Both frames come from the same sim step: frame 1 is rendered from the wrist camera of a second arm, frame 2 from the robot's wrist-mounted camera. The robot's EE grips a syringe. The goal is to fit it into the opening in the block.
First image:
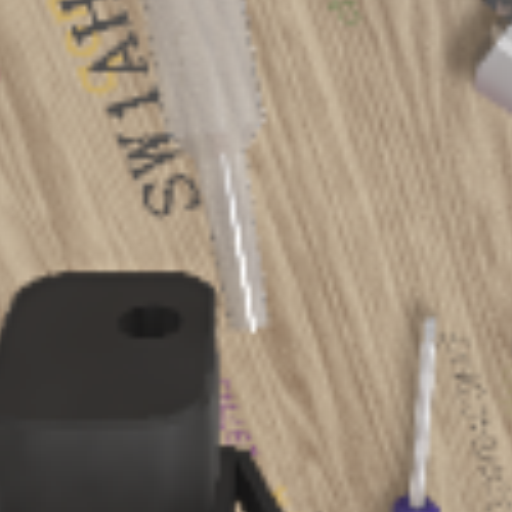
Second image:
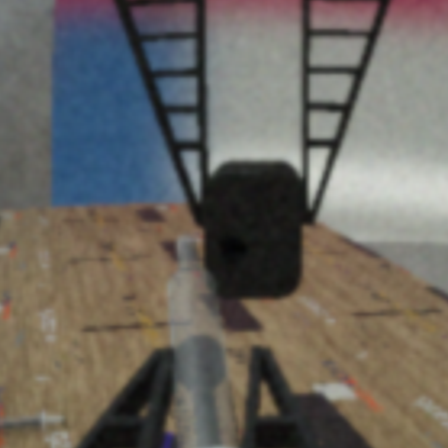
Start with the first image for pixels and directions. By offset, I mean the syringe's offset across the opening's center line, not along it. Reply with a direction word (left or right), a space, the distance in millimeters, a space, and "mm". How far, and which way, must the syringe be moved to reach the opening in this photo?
left 11.1 mm
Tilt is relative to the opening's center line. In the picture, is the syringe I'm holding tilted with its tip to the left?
No
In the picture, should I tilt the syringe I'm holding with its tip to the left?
Yes
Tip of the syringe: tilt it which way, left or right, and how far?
8° to the left
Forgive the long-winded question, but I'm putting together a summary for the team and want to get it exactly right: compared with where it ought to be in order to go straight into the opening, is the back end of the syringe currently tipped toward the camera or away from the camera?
Away
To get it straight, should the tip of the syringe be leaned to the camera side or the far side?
Lean it 15° to the far side.
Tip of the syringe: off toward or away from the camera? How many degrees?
Toward, 15°
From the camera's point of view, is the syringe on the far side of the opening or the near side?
The near side
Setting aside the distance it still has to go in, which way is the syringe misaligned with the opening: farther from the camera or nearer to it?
Nearer
